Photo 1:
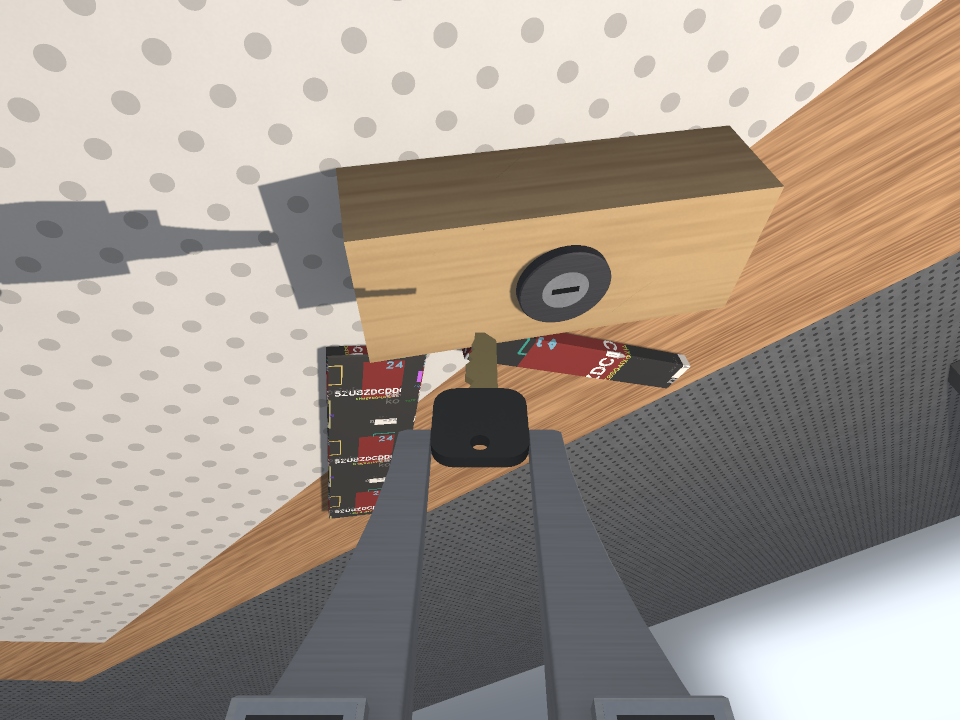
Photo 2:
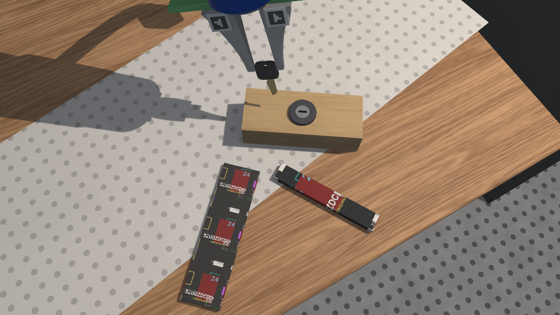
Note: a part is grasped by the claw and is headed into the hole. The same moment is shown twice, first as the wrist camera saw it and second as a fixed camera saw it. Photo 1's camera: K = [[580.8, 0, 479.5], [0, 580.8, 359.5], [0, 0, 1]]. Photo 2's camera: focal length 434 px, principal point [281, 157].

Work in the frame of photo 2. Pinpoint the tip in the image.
[273, 94]

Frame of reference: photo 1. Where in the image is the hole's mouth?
[565, 290]

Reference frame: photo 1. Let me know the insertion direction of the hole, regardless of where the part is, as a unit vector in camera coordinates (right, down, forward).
[-0.21, -0.77, 0.60]

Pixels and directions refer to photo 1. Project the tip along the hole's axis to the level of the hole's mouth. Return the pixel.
[465, 286]

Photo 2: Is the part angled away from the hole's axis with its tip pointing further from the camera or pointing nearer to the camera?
nearer

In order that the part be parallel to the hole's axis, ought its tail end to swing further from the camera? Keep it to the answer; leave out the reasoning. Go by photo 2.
no

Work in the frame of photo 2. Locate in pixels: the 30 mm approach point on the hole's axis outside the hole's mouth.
[304, 96]

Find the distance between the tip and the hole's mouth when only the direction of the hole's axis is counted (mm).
18.1 mm

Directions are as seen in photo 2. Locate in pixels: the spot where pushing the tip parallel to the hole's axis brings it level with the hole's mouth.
[273, 103]

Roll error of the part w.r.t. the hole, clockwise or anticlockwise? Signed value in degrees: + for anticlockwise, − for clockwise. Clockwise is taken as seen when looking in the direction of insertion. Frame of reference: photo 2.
-0.4

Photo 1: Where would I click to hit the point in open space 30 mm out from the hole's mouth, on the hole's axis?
[600, 371]

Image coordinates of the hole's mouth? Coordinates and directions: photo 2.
[302, 111]

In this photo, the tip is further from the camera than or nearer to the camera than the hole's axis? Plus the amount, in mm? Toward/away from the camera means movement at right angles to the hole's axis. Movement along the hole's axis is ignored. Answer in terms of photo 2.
further, 7.7 mm

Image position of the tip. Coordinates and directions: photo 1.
[479, 335]

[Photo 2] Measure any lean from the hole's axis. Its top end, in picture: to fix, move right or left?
right

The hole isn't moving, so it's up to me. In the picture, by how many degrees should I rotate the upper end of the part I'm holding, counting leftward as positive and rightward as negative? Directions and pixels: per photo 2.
-11.9°

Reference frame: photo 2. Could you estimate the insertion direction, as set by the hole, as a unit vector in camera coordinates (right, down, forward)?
[-0.01, 0.38, 0.93]

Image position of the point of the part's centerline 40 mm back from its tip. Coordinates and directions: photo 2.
[264, 63]
